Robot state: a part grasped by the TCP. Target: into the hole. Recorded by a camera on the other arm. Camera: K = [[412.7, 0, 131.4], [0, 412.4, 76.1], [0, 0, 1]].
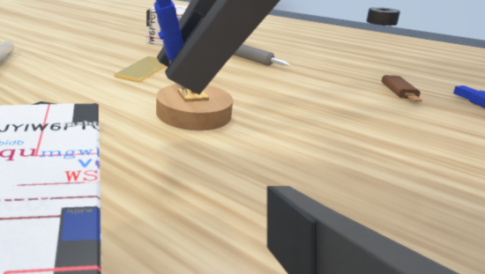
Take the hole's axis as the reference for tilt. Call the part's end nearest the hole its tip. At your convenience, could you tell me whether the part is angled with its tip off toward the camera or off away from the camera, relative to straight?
Away
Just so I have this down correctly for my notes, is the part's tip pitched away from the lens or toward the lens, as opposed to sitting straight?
Away
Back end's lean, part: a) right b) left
b
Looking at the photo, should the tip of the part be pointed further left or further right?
It should be pointed further left.
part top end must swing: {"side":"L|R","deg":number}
{"side":"R","deg":13}
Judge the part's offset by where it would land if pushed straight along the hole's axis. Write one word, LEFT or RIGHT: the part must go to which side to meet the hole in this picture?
RIGHT
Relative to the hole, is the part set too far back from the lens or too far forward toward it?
Too far forward toward the lens, 31 mm.
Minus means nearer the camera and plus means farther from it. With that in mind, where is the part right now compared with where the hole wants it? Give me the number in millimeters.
-31 mm
